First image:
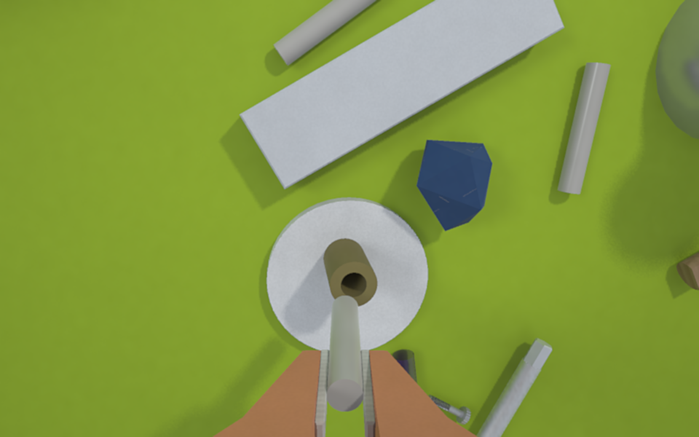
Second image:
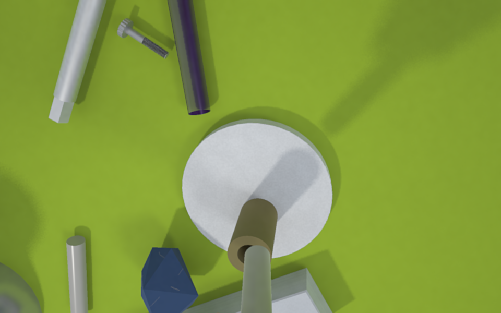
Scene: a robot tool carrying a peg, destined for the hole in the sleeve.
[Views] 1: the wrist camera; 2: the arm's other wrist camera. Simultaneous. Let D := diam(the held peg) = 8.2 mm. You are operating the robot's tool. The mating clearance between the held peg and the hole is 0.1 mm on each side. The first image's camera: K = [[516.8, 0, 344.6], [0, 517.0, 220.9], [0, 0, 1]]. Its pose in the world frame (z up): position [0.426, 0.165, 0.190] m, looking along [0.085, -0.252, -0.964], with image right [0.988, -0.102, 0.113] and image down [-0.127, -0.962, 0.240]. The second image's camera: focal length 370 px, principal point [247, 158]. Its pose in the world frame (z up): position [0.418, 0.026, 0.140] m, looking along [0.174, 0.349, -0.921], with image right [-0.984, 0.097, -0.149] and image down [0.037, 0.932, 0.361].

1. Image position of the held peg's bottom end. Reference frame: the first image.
[345, 307]
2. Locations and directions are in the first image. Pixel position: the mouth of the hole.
[353, 284]
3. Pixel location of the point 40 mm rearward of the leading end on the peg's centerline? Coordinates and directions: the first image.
[345, 376]
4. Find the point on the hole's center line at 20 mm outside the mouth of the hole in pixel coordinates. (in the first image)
[362, 309]
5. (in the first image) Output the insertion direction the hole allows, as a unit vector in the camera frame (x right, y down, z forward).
[-0.11, -0.24, 0.96]
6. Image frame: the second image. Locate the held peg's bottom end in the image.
[257, 256]
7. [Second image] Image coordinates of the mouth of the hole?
[249, 255]
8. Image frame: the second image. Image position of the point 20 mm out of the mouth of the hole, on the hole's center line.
[239, 295]
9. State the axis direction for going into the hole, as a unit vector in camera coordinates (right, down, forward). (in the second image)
[0.15, -0.36, 0.92]
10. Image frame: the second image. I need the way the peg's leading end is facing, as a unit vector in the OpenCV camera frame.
[0.04, -0.36, 0.93]
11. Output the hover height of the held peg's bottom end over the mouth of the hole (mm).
7 mm
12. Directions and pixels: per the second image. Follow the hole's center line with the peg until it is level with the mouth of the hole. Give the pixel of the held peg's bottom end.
[259, 244]
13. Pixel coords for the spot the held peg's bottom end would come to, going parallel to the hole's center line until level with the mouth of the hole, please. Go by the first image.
[342, 299]
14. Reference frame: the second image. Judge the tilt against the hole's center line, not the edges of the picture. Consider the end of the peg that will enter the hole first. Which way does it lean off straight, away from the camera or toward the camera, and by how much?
Away from the camera, 2°
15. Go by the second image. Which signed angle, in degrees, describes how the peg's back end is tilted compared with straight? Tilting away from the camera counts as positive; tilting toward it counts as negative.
-2°
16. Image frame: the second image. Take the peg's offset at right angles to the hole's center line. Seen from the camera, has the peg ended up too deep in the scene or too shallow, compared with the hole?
Too shallow
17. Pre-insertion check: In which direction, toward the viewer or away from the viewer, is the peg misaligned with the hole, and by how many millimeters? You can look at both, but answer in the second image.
Toward the viewer, 5 mm
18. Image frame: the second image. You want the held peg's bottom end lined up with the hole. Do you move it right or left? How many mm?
Left, 3 mm
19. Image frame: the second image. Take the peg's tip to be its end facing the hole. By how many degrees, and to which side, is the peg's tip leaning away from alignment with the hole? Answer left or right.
6 degrees, left
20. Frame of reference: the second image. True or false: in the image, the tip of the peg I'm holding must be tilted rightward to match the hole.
True
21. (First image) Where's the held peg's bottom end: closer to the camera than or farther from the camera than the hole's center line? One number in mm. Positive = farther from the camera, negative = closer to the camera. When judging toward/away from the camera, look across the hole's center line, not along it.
4
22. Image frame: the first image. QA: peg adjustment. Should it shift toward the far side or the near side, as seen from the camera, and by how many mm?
Near side, 4 mm
